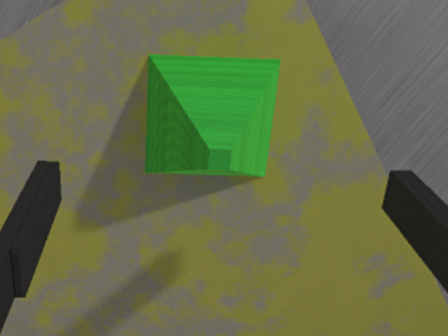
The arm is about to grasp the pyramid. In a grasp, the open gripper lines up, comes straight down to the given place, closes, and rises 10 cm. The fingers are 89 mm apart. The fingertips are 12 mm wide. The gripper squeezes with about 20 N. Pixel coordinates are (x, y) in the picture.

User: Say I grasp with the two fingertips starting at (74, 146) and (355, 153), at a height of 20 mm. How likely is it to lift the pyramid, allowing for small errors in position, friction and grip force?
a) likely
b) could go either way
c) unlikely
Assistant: b
